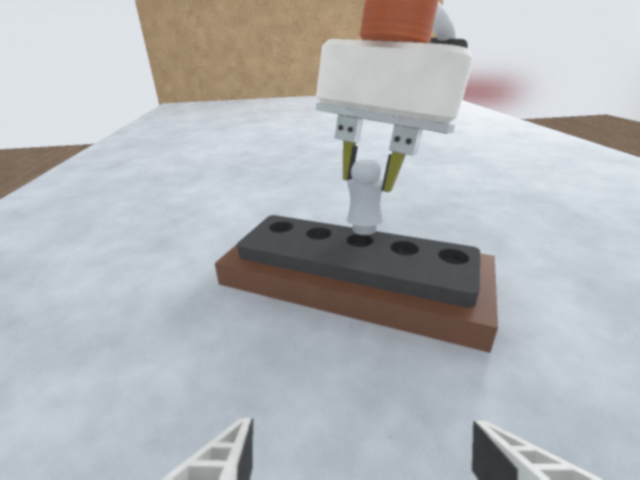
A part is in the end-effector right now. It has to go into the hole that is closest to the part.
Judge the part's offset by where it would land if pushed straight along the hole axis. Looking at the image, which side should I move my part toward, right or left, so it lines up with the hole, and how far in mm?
Left, 3 mm

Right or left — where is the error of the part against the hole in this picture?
Right

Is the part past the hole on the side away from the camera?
Yes

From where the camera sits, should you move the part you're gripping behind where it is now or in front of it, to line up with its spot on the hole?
In front

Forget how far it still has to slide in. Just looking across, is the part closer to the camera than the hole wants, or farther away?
farther away

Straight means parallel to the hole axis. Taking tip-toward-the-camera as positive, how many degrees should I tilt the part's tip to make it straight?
-6 degrees

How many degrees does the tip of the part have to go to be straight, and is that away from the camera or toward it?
6°, away from the camera

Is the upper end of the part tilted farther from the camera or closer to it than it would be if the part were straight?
farther
